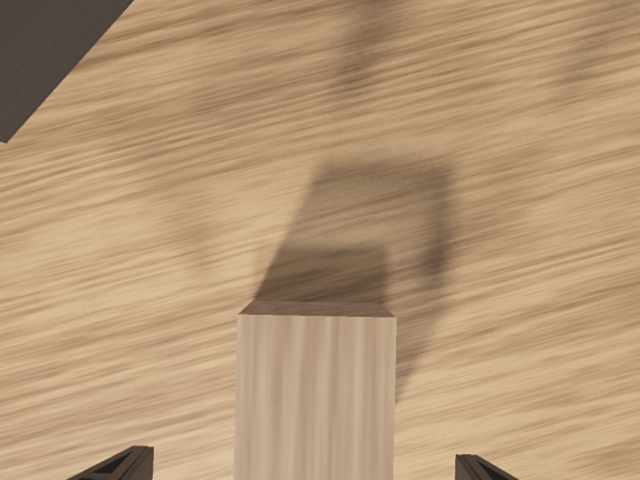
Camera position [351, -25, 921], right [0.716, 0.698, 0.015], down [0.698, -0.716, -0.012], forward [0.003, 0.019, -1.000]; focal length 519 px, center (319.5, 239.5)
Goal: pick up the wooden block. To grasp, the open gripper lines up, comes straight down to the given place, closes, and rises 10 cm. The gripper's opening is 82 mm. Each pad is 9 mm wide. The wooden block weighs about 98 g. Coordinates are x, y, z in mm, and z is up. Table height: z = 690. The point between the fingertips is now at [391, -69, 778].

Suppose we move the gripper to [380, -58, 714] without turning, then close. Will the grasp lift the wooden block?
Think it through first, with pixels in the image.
Open fingertips: [202, 354] and [409, 360]
Their height above the table: 24 mm
Way in: clear.
The fingers overlap it by 23 mm from their tips.
Width at the pads: 56 mm
Once gripped, the pads press on it head-on.
Weight: about 98 g
Center of mass: [314, 385], 11 mm horizontally from the middle of where it's gripped
The pads can hold that.
Answer: Yes.
